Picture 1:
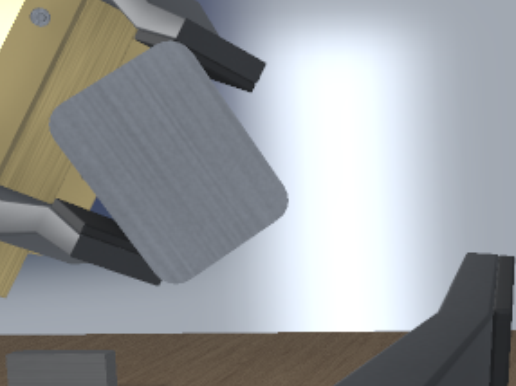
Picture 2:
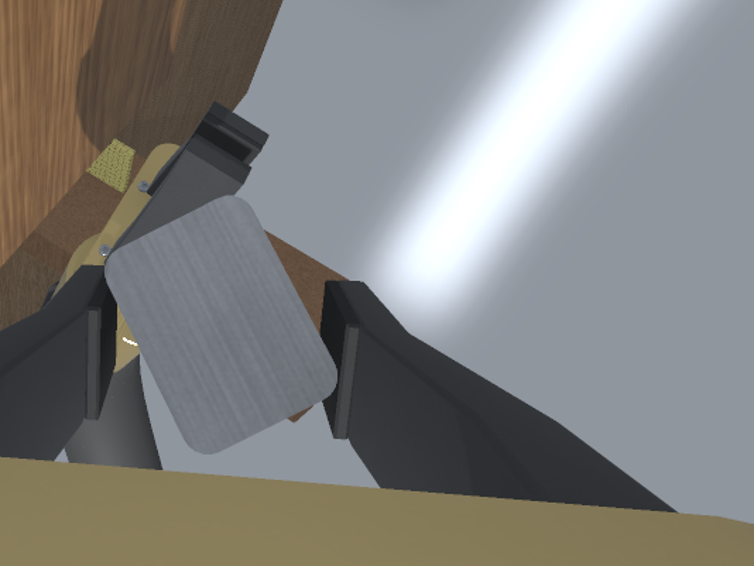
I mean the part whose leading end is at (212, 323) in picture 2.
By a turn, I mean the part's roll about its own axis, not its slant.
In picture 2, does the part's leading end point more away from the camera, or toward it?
Away

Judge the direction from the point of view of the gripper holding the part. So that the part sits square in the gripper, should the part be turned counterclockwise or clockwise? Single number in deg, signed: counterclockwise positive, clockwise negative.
-30
